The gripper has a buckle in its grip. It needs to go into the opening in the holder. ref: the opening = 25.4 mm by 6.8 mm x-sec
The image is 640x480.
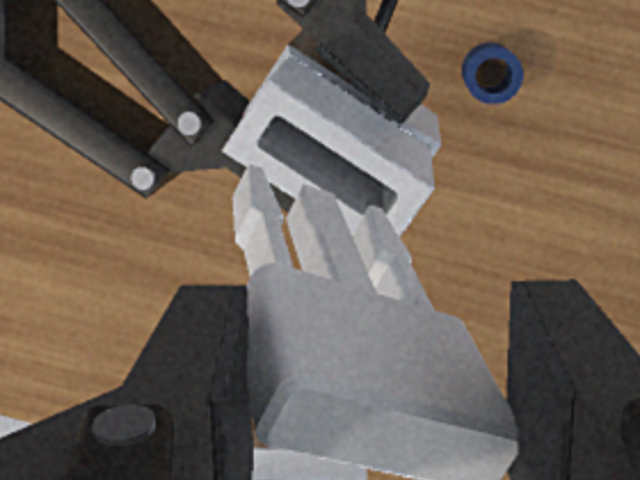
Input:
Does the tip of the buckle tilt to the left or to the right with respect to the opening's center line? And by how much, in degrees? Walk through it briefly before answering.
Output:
Tip at [309, 204]
30 mm back along its center line: [356, 329]
If it were straight, that would be at [281, 282]
The difference has a component of 86.8 px to the right
At about 8.6 px/mm, that's 86.8 / 8.6 = 10.1 mm
Its rear end leans asin(10.1 / 30) = 20° that way, so its tip points to the left
=> Left, 20°

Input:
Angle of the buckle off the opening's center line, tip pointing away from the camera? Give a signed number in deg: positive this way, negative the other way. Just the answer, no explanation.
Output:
-7

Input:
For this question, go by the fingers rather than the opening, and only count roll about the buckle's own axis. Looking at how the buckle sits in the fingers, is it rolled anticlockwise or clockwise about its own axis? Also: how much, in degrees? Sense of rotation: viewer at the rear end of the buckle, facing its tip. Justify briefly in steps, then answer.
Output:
Across its tip, its midline runs from [240, 181] to [374, 226]
Square in the fingers, that would run from [233, 213] to [382, 196]
So it's rolled about 27° clockwise
=> Clockwise, 27°

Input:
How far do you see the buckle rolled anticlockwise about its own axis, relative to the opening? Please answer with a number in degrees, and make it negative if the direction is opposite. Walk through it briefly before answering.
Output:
Across its tip, its midline runs from [240, 181] to [374, 226]
Matched to the opening, that would run from [244, 173] to [369, 233]
So it's rolled about 8° anticlockwise
=> 8

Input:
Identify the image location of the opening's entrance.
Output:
[327, 170]

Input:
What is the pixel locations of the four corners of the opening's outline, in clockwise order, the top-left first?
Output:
[275, 112], [401, 194], [378, 226], [254, 145]

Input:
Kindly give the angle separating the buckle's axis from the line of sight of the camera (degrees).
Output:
31°

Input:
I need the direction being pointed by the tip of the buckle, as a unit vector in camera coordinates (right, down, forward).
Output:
[-0.21, -0.41, 0.89]

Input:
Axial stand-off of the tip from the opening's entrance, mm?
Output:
21.4 mm

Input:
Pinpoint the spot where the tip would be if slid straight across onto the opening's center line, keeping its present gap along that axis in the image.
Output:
[314, 208]

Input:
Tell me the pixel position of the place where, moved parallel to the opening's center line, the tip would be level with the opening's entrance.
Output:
[322, 166]

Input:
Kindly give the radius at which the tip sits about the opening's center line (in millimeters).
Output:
1.0 mm
